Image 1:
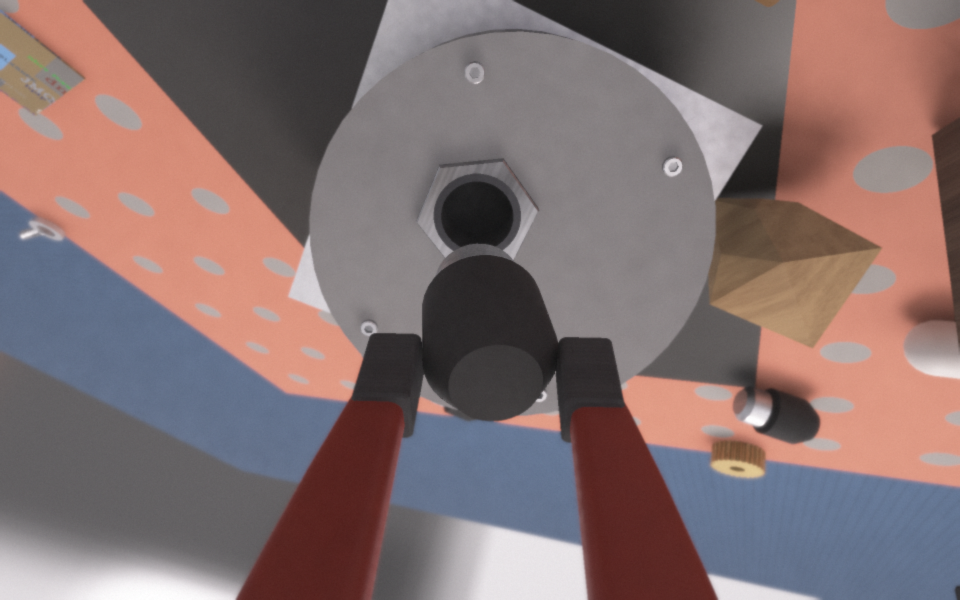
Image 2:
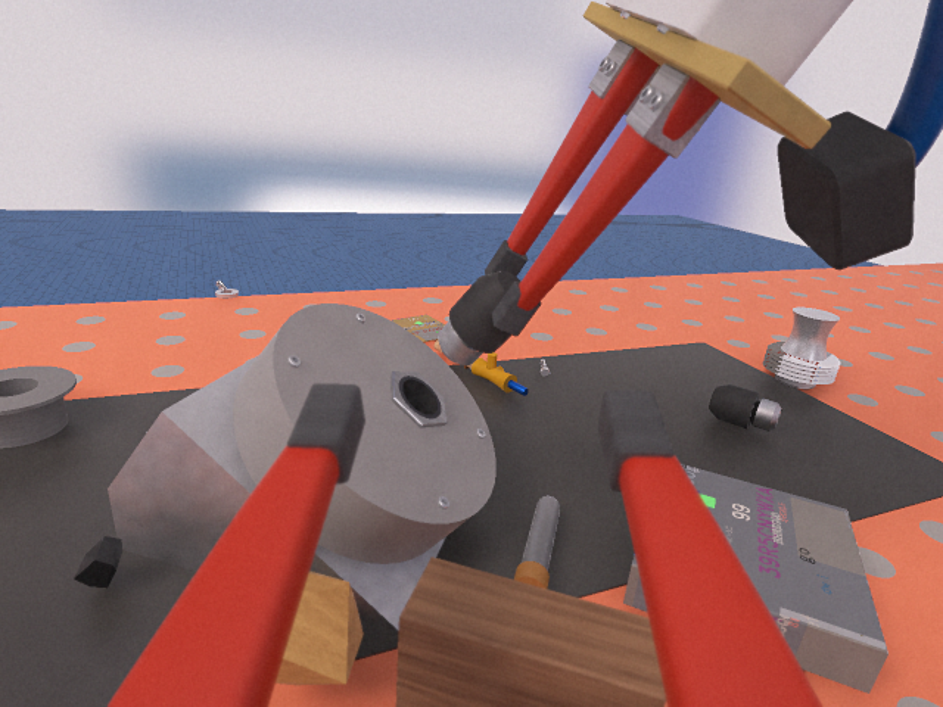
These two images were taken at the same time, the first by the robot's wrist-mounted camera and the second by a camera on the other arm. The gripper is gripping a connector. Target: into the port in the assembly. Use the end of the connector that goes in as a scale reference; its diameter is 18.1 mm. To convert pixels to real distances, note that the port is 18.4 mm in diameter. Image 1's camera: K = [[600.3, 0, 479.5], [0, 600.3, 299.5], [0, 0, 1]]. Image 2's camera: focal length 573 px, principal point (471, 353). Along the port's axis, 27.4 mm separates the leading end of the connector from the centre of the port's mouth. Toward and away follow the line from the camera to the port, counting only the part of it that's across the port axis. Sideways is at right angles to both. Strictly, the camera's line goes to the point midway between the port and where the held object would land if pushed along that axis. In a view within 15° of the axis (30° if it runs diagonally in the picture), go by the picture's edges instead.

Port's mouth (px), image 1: (477, 217)
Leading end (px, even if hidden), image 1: (476, 277)
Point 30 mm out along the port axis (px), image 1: (473, 261)
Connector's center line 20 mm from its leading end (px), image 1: (485, 325)
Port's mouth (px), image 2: (420, 396)
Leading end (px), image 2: (453, 350)
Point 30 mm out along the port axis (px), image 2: (466, 351)
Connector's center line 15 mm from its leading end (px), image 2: (476, 327)
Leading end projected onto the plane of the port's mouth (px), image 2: (411, 392)
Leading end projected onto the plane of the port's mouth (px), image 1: (479, 234)
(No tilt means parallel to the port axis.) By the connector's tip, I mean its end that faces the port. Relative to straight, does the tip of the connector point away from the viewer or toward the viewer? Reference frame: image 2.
away
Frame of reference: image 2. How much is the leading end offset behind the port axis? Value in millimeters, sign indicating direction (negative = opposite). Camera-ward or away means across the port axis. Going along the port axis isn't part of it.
-2.6
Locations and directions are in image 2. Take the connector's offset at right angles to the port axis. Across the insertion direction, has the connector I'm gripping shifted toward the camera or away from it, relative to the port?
It has shifted toward the camera.
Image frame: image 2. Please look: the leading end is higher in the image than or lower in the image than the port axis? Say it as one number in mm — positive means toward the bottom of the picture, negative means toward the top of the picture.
-4.0
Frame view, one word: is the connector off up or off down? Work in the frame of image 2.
up
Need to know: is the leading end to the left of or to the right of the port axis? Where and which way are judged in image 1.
Right
